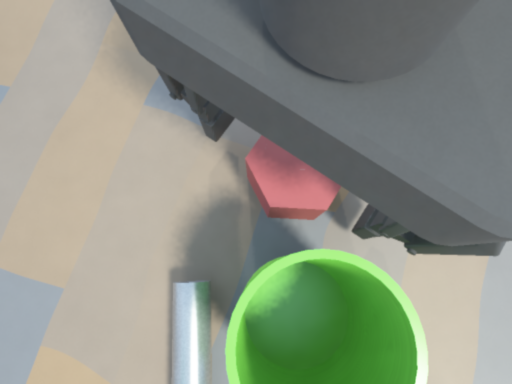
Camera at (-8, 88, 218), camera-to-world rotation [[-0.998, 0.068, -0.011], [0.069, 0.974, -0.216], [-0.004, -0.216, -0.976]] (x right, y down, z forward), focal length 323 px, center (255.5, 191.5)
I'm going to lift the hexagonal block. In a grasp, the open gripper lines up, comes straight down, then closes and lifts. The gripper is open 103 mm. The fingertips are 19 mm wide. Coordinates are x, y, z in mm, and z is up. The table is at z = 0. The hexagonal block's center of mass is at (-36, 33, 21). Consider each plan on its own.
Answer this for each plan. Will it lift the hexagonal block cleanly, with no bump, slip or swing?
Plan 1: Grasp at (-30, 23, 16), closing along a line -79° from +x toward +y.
No
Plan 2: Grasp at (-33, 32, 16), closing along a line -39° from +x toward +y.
Yes
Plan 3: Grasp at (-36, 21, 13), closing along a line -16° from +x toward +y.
Yes
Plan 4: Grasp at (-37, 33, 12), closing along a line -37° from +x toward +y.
Yes
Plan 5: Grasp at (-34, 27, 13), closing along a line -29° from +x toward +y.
Yes
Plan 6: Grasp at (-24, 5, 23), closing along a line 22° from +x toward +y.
No
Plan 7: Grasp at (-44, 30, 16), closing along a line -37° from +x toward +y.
Yes
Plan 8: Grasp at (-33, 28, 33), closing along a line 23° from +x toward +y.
Yes
